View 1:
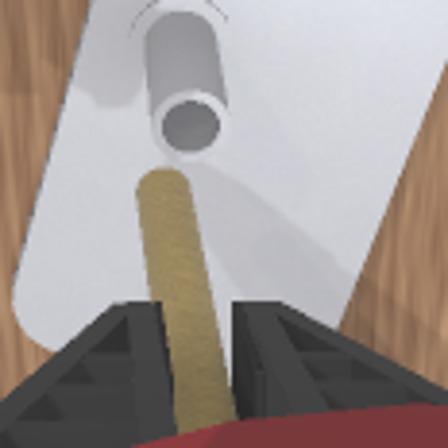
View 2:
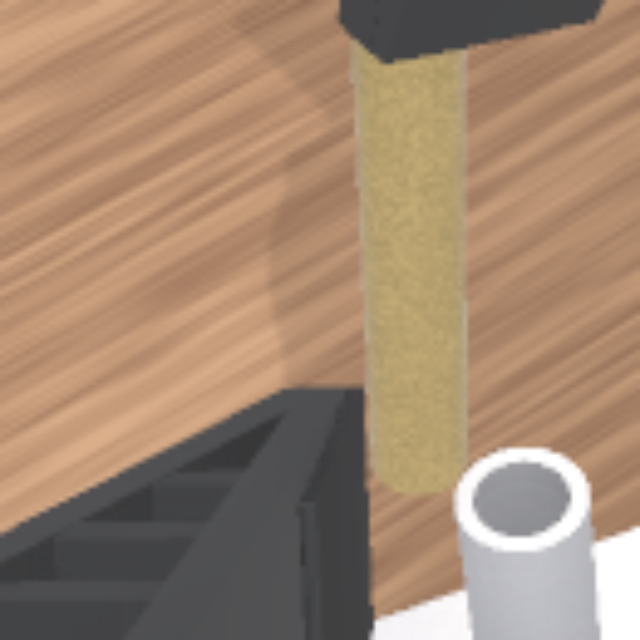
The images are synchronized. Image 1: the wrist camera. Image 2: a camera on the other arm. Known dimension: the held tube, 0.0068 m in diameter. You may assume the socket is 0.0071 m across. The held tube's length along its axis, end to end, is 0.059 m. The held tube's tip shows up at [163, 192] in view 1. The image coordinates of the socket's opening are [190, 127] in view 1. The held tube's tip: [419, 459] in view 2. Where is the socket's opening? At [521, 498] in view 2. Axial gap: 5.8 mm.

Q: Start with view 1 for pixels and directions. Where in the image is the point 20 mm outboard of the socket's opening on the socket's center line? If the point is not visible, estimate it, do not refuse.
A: [200, 208]
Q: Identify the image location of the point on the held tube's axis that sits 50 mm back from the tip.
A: [200, 412]
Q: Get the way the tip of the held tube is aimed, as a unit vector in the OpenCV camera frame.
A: [-0.04, -0.51, 0.86]
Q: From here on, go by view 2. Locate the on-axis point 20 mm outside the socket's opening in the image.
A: [502, 310]
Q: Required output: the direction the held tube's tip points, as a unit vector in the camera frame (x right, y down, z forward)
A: [-0.05, 0.66, 0.75]
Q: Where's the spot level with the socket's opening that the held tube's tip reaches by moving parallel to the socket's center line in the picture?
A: [427, 510]
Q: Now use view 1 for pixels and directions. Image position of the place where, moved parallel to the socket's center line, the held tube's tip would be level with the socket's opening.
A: [161, 170]
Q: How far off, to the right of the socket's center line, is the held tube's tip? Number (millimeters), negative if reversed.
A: -4.2
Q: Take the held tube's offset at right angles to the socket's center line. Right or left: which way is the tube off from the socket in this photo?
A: It's off to the left.
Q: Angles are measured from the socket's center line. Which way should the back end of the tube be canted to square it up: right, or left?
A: It should be canted left.
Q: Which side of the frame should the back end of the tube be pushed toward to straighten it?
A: Left
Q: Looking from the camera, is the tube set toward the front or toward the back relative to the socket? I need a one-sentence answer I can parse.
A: It is set toward the back.
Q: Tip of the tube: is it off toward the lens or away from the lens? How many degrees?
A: Away from the lens, 4.0°
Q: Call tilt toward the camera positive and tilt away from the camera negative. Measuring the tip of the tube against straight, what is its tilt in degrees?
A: -4.0°
